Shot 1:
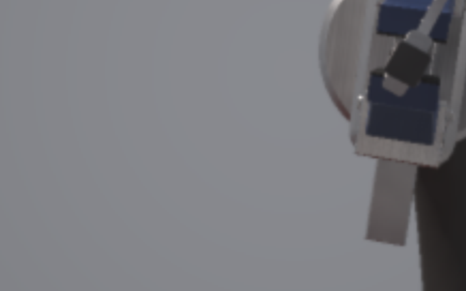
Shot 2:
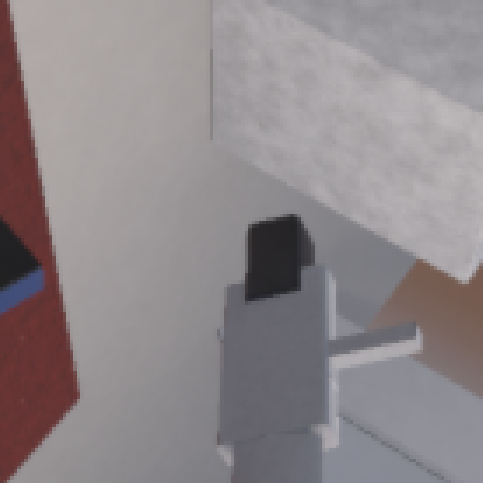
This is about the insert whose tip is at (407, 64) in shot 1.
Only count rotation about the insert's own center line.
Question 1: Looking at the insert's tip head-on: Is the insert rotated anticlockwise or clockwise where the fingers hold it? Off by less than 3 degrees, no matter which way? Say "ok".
Clockwise

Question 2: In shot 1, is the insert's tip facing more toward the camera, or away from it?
Toward

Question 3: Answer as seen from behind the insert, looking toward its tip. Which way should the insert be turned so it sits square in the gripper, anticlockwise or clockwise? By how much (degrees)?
Clockwise, 20.1 degrees

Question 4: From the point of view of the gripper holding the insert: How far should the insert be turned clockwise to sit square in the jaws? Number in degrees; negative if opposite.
20.1
